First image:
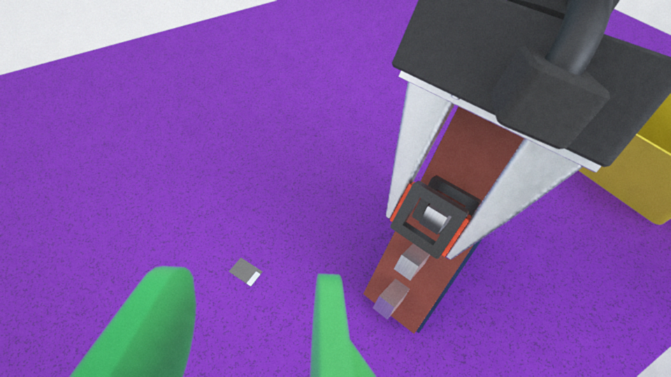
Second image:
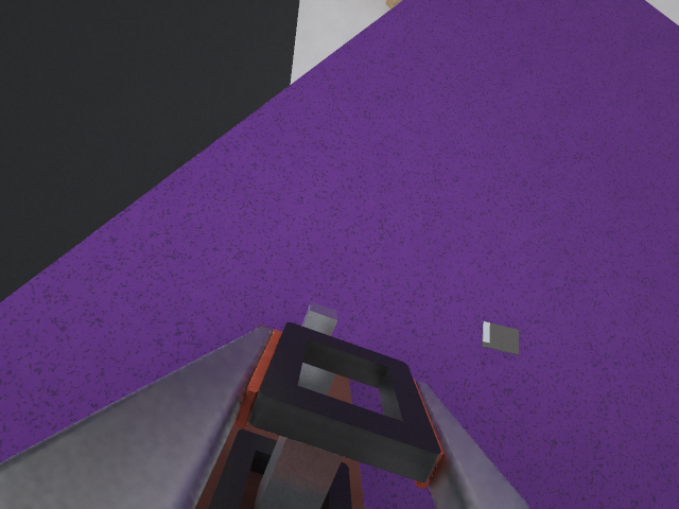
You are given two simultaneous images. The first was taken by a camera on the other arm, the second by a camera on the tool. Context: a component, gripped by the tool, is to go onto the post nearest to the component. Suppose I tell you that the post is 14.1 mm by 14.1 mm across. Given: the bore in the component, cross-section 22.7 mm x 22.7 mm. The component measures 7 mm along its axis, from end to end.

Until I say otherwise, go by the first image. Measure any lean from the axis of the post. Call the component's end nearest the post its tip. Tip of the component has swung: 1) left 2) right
1
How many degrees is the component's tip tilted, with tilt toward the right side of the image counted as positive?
-2°
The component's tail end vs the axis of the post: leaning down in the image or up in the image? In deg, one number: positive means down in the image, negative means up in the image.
-1
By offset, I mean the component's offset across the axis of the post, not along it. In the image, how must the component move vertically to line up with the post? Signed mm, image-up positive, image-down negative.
-5.1 mm
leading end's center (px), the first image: (429,217)
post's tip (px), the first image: (432,220)
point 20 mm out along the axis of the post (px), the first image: (421,230)
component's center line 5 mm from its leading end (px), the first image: (426,220)
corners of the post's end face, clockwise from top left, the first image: (427,206), (447,217), (437,234), (418,223)
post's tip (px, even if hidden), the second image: (320,418)
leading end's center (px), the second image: (339,399)
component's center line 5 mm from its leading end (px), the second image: (346,381)
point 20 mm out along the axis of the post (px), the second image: (350,347)
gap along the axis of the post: 9.0 mm
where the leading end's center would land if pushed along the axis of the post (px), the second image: (325,432)
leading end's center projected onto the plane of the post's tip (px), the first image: (434,213)
